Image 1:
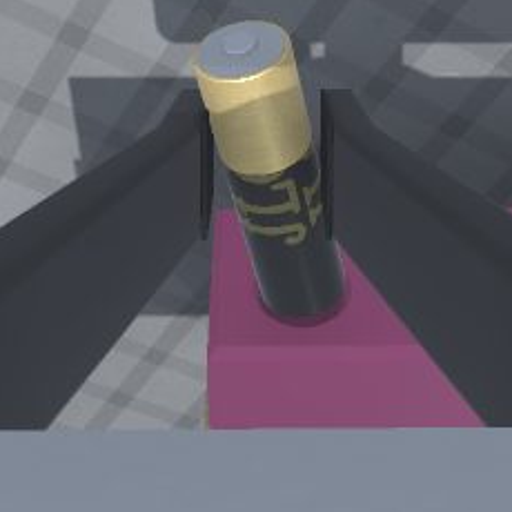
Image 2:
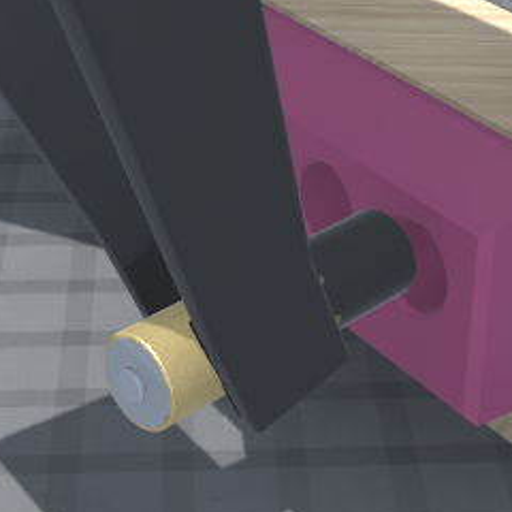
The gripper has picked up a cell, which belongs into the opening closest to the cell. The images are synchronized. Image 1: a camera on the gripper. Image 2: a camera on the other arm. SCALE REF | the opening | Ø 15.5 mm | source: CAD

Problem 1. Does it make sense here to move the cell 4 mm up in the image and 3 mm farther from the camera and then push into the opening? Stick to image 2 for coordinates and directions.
Not yet. That move goes the wrong way. Swing the cell's tail end 7 deg up in the image and 9 deg farther from the camera, pivoting on its tip. Shift the cell 4 mm down in the image and 3 mm farther from the camera. Then slide it straight in.
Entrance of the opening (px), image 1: (302, 288)
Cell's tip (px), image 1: (303, 285)
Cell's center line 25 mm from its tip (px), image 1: (274, 176)
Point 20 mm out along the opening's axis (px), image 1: (304, 205)
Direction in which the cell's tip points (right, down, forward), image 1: [0.19, 0.80, 0.56]
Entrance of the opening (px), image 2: (412, 268)
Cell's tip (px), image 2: (381, 251)
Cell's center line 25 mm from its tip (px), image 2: (268, 312)
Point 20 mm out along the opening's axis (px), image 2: (308, 304)
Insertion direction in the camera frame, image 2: [0.81, -0.22, 0.54]
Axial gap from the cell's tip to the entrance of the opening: 6 mm
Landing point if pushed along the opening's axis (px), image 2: (414, 240)
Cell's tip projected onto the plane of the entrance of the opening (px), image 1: (302, 310)
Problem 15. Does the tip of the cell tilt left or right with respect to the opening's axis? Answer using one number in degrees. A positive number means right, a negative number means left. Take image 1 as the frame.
11
